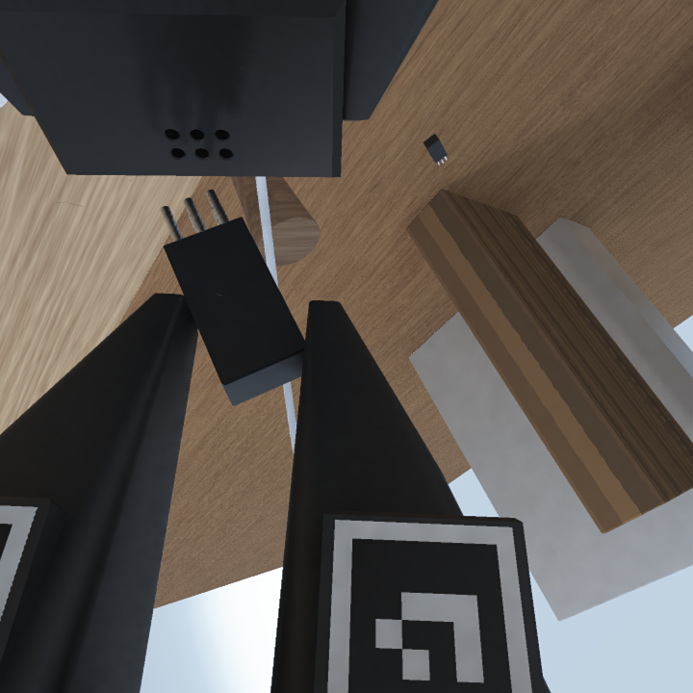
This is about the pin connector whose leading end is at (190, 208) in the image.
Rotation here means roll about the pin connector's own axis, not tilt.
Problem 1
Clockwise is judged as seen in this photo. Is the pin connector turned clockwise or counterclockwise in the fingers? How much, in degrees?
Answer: counterclockwise, 1°
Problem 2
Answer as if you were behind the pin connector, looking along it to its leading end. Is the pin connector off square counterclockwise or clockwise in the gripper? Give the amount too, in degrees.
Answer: counterclockwise, 1°
